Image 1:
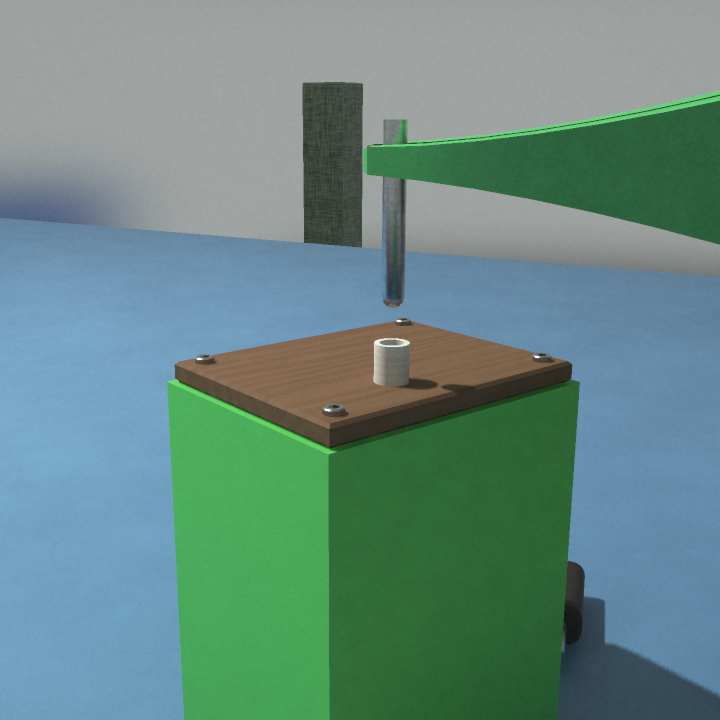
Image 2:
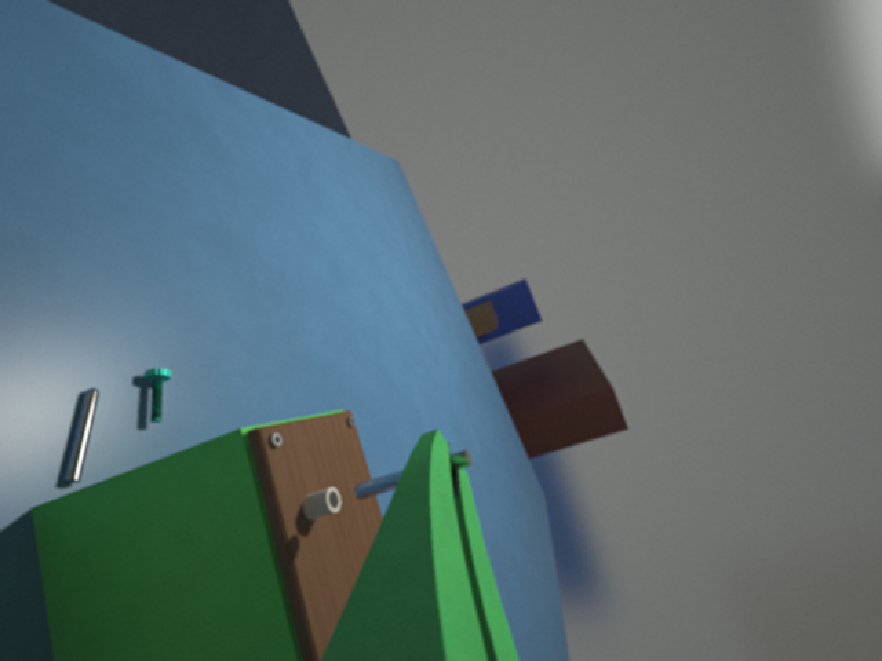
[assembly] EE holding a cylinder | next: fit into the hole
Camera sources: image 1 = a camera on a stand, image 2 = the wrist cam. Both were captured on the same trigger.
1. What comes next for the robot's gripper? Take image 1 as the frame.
It's lined up and straight, so push it straight in.
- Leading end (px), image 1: x=392, y=307
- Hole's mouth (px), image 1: x=391, y=342
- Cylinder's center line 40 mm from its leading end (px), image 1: x=395, y=128
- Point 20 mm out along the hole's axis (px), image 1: x=393, y=257
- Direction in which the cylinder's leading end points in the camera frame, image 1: [-0.01, 0.96, 0.26]
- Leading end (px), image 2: x=354, y=493
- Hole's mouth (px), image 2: x=333, y=499
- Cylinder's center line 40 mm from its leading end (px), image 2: x=463, y=459
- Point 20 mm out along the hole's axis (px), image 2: x=384, y=483
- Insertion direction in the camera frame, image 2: [-0.91, 0.36, 0.23]
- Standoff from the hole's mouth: 8.4 mm
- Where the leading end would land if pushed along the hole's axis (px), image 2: x=333, y=499
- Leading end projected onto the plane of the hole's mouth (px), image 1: x=392, y=342
